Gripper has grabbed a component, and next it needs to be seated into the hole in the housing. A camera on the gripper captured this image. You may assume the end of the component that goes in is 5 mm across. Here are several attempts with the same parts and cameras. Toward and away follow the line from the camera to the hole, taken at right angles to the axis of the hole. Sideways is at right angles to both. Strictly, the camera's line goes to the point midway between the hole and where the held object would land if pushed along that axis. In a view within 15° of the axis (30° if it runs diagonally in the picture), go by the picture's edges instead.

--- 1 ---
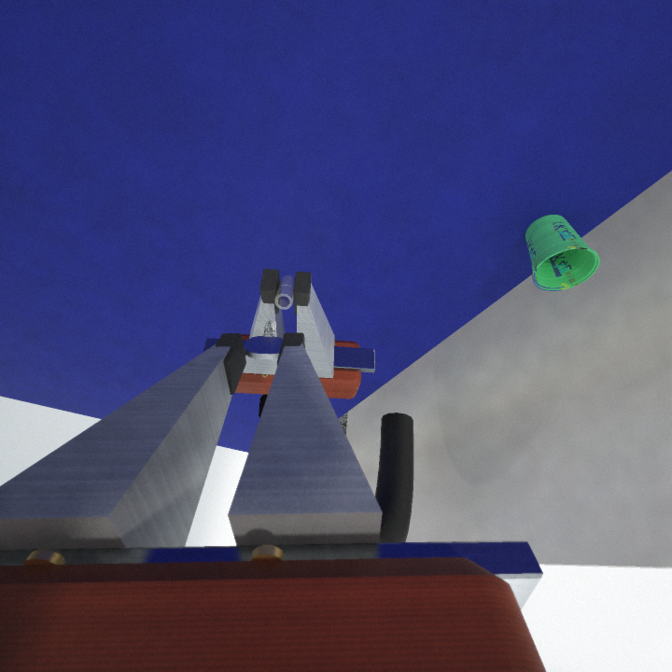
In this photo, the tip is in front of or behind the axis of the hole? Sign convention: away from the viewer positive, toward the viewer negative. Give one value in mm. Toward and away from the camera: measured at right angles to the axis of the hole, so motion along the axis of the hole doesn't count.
3.9

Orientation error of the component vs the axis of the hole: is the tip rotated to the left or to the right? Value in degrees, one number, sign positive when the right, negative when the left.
-2

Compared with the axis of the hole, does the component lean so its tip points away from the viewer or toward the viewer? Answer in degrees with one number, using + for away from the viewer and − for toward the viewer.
-1

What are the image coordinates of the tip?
[271, 324]

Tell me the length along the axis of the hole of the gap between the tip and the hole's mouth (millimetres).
16.8 mm

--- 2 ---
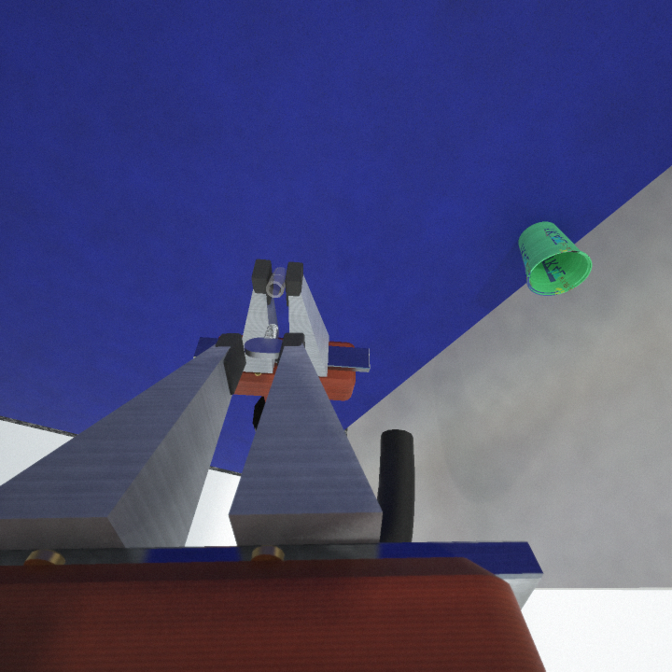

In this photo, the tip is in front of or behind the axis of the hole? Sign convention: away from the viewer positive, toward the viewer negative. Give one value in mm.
10.2

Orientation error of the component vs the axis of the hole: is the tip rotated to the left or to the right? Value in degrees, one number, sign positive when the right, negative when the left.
0

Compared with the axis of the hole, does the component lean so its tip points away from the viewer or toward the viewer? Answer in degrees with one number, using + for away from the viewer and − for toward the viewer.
1

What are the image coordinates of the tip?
[272, 328]

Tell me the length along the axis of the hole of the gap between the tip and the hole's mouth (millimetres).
19.3 mm

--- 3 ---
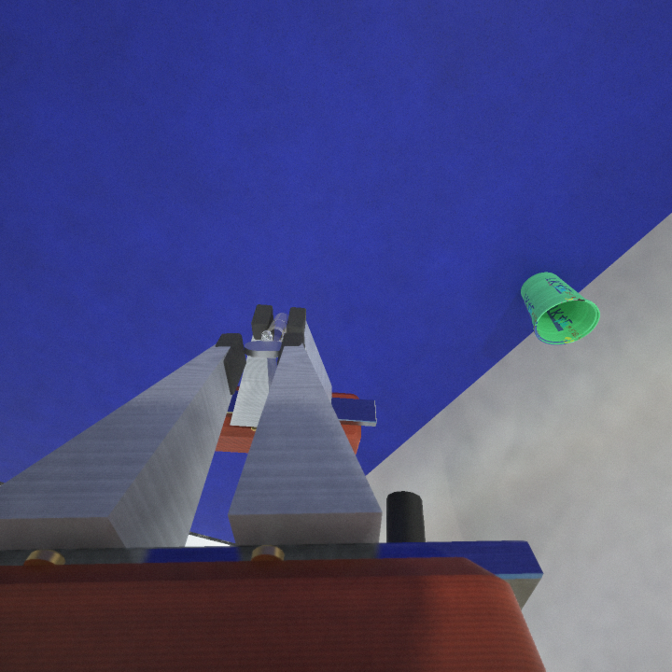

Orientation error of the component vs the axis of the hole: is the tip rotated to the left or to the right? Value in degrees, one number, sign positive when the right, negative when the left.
-8

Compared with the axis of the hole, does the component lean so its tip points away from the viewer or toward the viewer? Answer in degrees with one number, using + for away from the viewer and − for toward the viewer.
6

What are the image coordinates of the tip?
[267, 335]

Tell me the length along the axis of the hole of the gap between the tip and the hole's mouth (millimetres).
0.5 mm

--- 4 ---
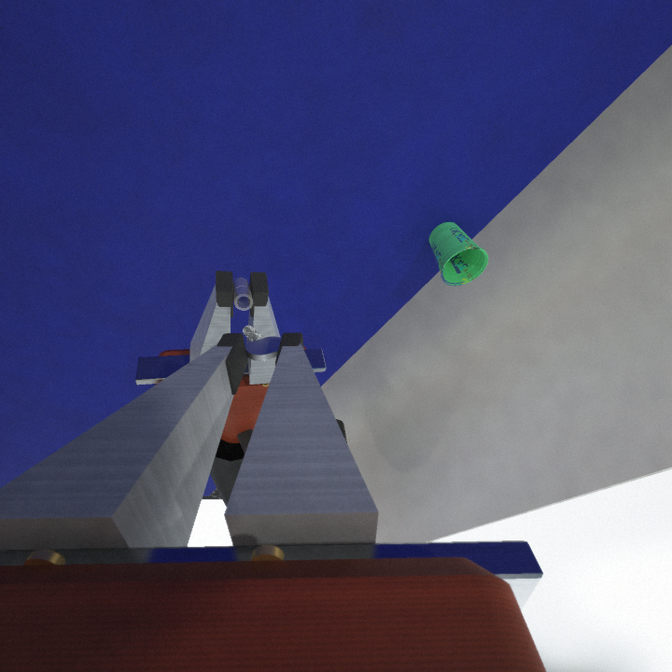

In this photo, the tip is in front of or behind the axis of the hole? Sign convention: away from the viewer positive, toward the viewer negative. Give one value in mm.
5.9

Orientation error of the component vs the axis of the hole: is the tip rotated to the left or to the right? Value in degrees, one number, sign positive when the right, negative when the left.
-21

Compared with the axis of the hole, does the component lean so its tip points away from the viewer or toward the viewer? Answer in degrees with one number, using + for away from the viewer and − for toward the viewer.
-2

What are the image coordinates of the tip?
[247, 330]

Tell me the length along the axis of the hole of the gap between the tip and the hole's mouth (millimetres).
17.4 mm

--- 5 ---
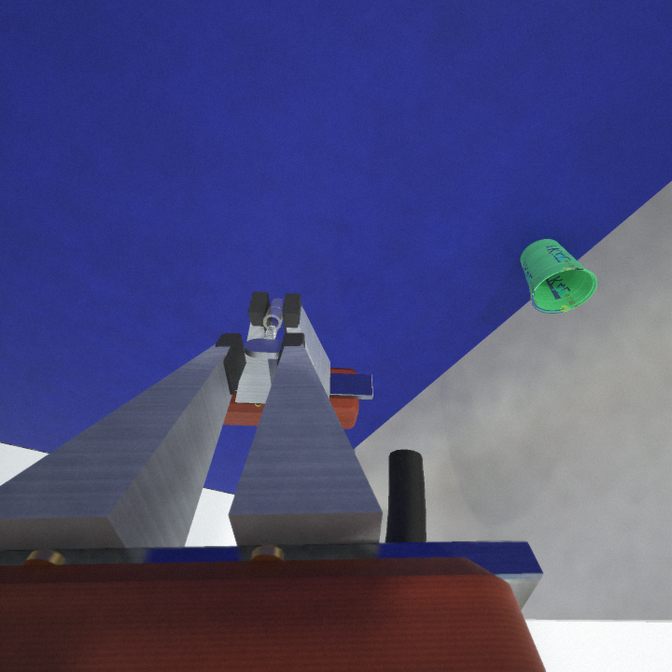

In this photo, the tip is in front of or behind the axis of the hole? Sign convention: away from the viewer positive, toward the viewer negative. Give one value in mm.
-0.7

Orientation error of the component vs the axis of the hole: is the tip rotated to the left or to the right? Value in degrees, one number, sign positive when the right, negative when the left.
-1

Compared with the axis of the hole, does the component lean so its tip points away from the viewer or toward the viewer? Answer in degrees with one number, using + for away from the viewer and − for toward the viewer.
1

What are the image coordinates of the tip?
[272, 330]

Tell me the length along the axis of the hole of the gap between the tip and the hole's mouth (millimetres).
8.6 mm

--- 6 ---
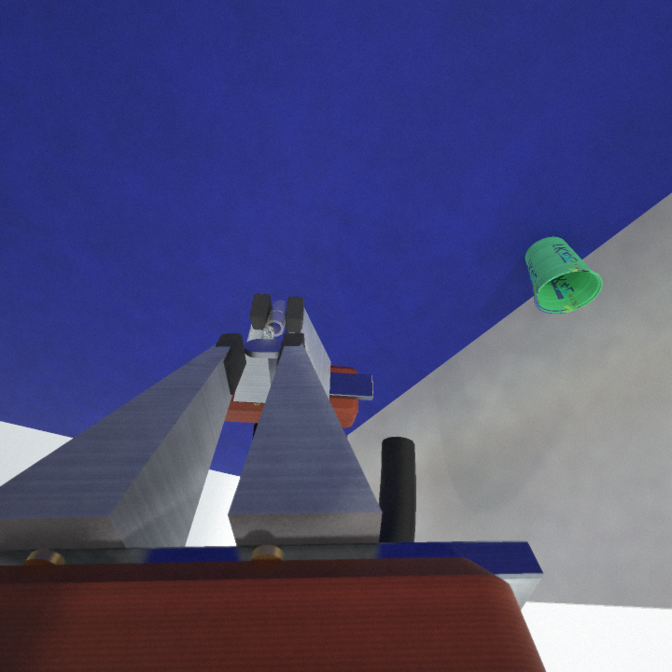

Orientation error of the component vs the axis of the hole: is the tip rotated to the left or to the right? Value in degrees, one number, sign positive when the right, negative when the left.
-4

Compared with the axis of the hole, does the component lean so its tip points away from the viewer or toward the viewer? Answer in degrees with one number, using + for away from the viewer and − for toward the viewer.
7

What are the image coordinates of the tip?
[268, 330]

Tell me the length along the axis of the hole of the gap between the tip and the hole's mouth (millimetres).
2.3 mm

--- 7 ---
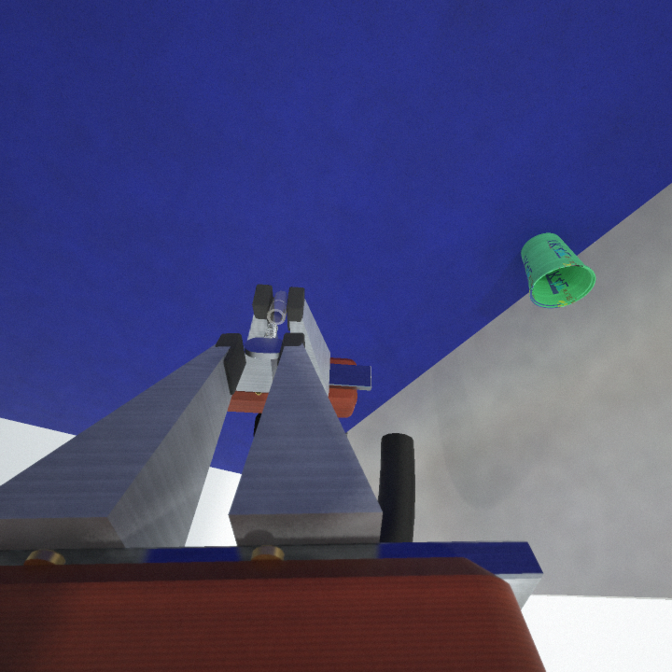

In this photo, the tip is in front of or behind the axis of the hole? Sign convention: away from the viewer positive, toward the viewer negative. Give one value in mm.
0.0

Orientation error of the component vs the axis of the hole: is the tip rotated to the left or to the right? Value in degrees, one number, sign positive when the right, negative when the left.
0

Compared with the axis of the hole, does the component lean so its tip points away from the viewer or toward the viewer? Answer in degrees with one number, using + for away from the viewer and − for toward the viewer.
0

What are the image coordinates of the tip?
[272, 327]

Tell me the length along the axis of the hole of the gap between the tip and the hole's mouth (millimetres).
10.6 mm

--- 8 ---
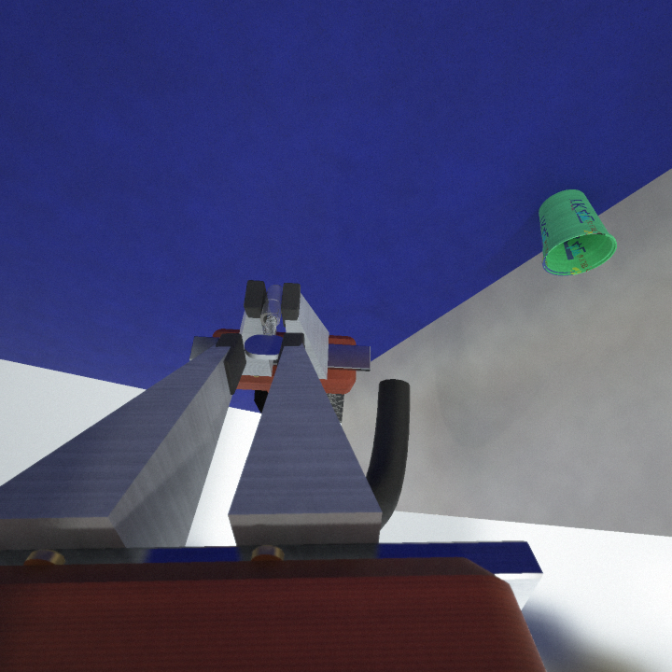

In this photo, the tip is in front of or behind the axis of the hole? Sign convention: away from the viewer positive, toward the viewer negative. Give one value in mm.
-0.7

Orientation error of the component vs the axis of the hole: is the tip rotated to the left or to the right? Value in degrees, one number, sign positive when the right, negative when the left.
0

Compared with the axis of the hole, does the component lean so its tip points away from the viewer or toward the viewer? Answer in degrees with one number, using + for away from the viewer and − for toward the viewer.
1

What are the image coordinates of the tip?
[272, 319]

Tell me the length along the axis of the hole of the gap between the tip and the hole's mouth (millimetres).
0.2 mm
